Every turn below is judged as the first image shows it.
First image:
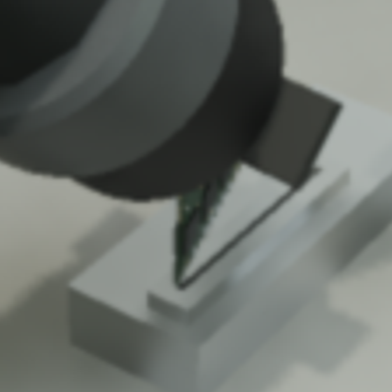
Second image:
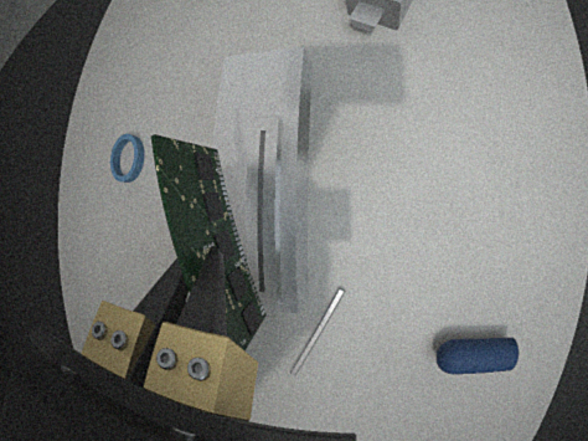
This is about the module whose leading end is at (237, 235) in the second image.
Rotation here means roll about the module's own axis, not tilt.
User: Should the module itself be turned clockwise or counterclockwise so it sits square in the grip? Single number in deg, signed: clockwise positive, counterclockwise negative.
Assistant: 15.2
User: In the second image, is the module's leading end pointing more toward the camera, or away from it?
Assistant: away
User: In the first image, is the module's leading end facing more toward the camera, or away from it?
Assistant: away
